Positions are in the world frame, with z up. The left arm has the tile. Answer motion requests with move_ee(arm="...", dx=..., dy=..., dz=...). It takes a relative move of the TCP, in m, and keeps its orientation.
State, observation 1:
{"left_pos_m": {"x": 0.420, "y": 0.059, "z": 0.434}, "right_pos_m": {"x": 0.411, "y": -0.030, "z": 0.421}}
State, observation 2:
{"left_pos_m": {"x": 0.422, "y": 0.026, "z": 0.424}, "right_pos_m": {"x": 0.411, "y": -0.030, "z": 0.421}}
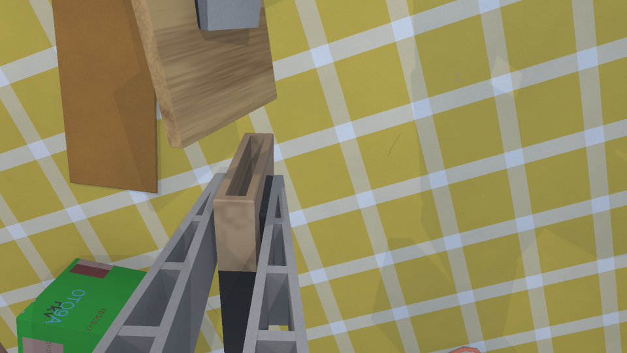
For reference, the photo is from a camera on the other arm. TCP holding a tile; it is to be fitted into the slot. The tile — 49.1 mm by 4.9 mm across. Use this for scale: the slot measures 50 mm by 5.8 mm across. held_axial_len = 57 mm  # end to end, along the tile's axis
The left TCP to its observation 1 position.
move_ee(arm="left", dx=-0.002, dy=0.033, dz=0.010)
